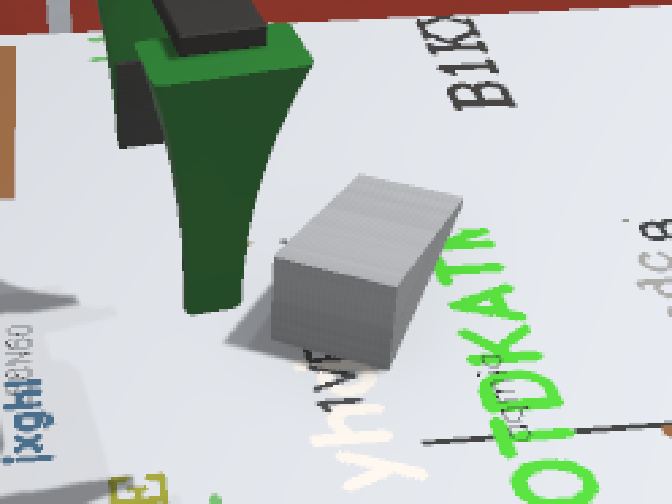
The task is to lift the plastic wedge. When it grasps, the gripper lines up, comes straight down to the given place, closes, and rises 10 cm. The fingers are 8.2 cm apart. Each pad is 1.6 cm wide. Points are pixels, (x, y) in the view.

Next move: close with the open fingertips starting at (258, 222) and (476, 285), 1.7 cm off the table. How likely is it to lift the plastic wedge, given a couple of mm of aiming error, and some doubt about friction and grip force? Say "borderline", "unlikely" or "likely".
likely
